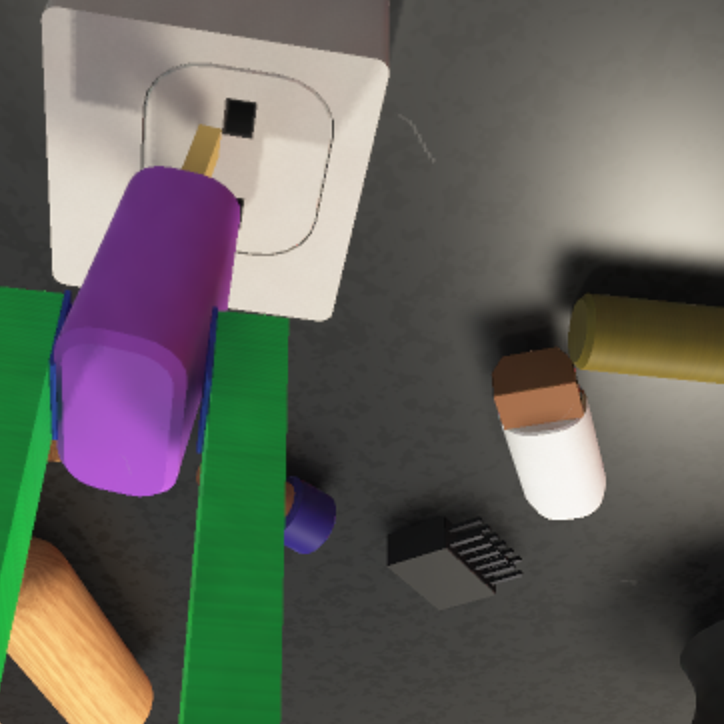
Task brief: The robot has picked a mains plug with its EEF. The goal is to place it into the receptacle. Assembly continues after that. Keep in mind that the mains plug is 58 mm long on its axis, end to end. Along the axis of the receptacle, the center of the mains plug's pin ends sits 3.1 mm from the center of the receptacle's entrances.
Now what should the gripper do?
Swing the mains plug's tail end 6° right, pivoting on its tip. Move the mains plug 5 mm right and 3 mm towards the camera. Then push it straight in.
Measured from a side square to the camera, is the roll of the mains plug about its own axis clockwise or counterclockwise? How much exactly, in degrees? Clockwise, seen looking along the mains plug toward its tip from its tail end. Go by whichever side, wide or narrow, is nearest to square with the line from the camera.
11° counterclockwise
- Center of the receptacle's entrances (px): (233,167)
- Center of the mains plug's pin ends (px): (204,187)
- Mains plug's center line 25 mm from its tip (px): (171,277)
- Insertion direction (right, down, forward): [0.05, -0.73, 0.68]
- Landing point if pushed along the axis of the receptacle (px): (206,176)
